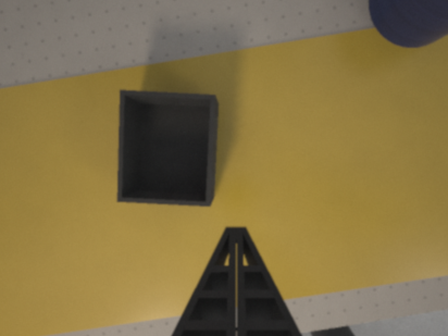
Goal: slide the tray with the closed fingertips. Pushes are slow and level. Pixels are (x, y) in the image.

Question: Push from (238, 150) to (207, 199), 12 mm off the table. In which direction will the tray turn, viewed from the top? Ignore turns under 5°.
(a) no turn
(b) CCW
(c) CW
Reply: c
